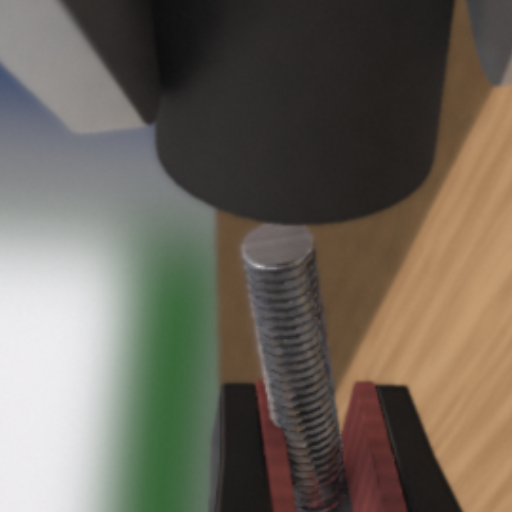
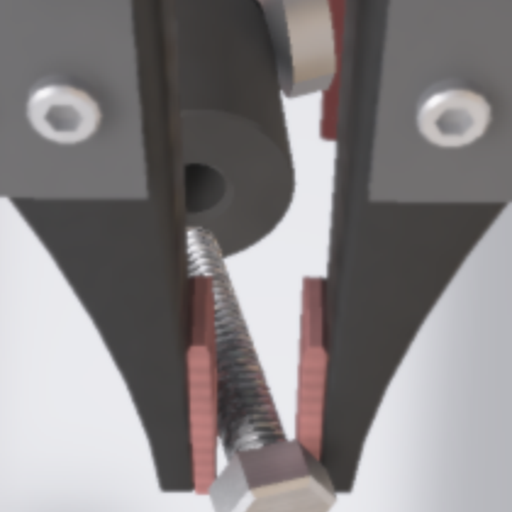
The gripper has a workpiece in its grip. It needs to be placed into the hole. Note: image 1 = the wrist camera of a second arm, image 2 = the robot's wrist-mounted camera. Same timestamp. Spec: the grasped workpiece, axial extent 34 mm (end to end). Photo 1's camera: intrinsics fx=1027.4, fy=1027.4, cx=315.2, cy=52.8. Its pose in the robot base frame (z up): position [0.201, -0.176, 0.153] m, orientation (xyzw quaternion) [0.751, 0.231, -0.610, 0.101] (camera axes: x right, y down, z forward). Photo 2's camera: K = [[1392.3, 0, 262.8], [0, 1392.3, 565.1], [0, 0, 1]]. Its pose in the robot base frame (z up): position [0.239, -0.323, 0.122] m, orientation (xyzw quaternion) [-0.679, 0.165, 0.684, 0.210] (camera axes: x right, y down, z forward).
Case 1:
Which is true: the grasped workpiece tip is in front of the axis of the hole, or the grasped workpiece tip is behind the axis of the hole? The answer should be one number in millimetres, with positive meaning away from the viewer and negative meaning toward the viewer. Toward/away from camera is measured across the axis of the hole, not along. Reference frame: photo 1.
-1
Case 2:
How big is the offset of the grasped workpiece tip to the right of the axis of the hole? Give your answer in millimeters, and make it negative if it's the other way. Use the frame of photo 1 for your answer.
-1
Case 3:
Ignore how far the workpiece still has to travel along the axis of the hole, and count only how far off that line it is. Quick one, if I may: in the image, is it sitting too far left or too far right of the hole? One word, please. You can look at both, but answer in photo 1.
left
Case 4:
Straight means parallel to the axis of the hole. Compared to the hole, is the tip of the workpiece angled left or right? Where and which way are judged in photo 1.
Left.
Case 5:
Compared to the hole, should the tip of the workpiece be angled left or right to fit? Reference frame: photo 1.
Right.
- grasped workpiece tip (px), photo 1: (277, 241)
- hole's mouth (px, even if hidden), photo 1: (295, 143)
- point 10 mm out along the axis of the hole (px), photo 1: (290, 246)
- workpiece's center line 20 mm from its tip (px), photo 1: (305, 419)
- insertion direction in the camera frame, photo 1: [0.05, -0.88, -0.47]
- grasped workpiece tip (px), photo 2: (187, 247)
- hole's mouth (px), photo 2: (193, 194)
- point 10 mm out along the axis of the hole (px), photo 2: (202, 265)
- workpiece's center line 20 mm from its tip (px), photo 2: (239, 398)
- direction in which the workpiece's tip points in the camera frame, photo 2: [-0.27, -0.82, 0.51]
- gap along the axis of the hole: 8 mm
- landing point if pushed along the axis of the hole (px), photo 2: (180, 186)
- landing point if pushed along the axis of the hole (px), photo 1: (281, 152)
